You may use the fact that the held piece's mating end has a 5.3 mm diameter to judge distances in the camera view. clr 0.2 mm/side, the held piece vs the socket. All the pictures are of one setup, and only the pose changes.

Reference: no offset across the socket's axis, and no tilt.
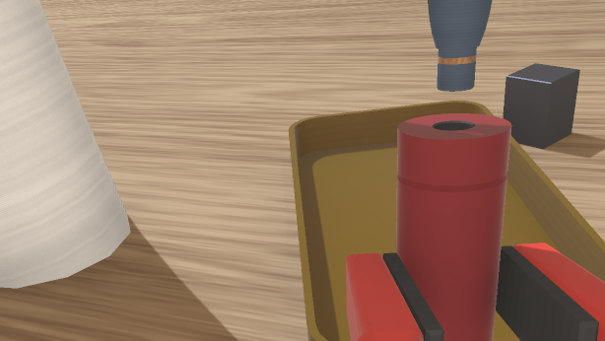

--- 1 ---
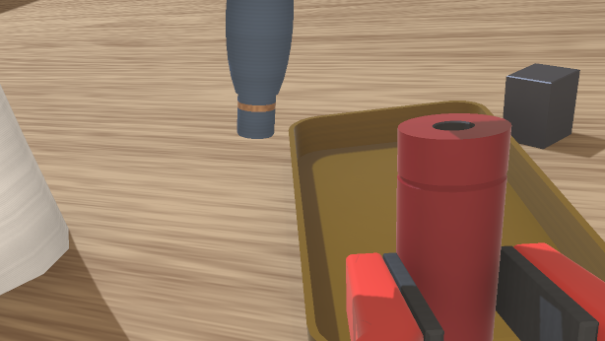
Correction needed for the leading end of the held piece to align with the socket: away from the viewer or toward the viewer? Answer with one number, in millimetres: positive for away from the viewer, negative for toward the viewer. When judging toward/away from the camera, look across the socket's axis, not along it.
11.3
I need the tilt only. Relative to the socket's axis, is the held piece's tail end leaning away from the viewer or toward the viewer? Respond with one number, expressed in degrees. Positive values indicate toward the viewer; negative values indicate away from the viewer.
1
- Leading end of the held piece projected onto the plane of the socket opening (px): (257, 154)

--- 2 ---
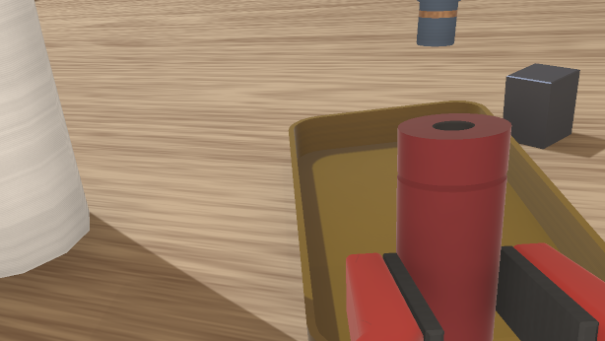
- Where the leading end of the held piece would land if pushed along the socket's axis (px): (432, 126)

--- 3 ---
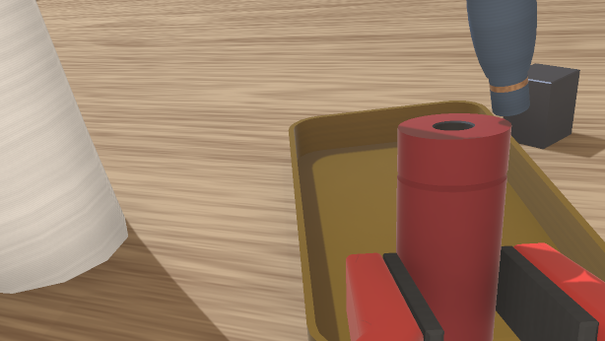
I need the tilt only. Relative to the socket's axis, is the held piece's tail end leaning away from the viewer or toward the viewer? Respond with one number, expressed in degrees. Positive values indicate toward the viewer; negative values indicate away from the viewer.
11
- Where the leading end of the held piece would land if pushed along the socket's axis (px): (509, 121)

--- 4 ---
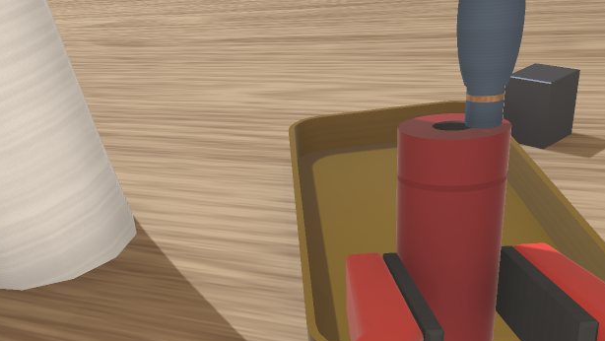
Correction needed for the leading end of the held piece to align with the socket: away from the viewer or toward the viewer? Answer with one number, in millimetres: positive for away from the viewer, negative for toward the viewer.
0.1
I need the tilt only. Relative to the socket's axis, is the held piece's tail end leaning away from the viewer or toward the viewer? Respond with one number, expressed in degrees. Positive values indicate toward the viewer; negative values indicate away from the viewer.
0
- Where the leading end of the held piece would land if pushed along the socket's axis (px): (482, 125)

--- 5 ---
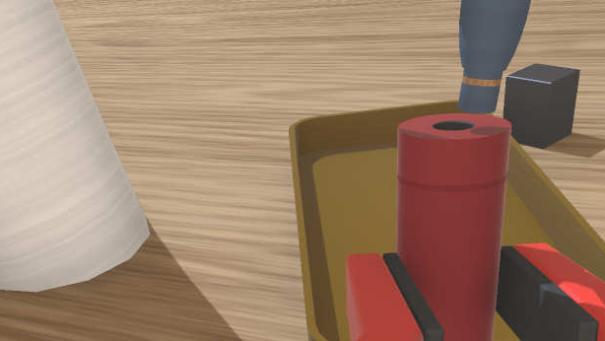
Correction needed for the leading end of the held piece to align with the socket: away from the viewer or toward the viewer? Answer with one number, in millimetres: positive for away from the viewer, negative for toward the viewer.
2.4
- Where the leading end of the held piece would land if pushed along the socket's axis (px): (475, 129)

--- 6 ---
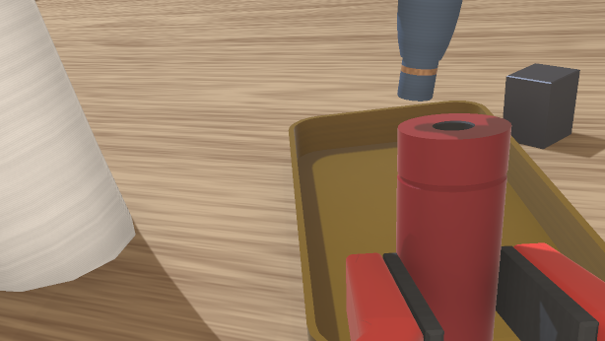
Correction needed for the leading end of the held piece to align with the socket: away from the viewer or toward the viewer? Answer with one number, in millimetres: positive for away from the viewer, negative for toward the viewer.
-0.9
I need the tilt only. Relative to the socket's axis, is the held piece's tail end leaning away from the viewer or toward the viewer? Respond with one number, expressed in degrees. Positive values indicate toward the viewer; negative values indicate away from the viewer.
2
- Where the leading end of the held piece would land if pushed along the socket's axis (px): (413, 125)

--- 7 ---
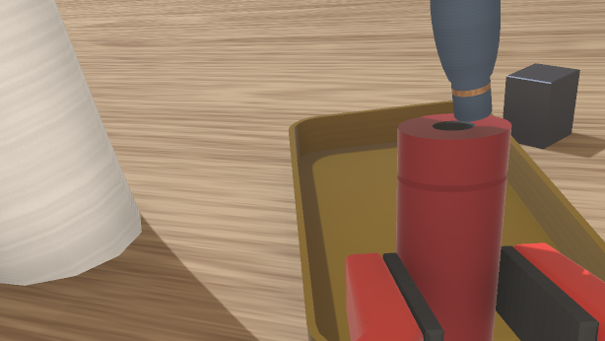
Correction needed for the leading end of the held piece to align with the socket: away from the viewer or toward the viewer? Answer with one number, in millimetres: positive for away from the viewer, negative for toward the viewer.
2.2
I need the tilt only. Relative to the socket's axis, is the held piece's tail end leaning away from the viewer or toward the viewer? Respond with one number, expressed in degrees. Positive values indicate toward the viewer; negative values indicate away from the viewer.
9
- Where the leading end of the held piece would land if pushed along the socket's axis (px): (472, 128)
